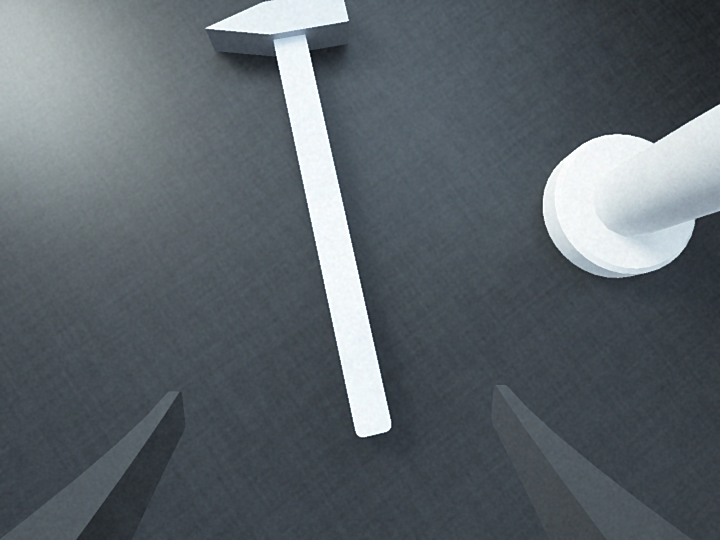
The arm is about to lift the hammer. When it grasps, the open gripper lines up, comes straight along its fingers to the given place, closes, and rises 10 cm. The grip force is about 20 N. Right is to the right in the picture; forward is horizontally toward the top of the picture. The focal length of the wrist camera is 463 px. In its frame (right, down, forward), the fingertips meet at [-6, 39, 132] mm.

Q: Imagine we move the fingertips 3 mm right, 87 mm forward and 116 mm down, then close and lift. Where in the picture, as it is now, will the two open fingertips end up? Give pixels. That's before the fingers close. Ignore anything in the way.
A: [267, 218] and [424, 217]

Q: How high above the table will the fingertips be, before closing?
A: 35 mm

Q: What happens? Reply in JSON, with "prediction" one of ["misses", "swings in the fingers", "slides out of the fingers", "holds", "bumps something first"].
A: {"prediction": "misses"}
